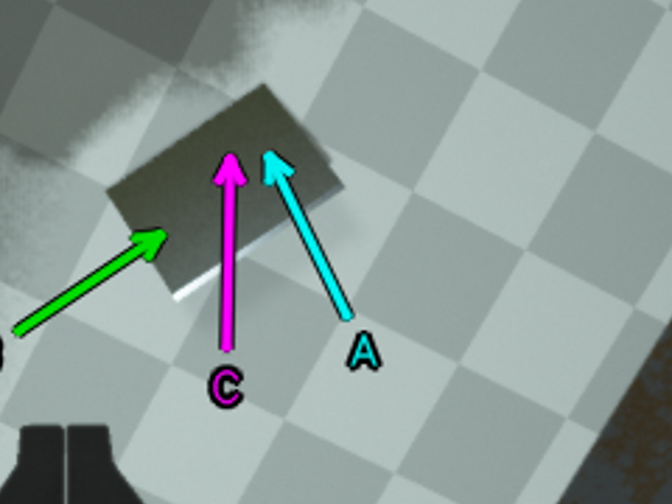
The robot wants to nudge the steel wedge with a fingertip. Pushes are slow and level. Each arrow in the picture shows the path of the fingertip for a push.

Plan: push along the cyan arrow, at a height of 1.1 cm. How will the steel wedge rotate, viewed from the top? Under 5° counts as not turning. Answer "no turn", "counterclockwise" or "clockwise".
counterclockwise
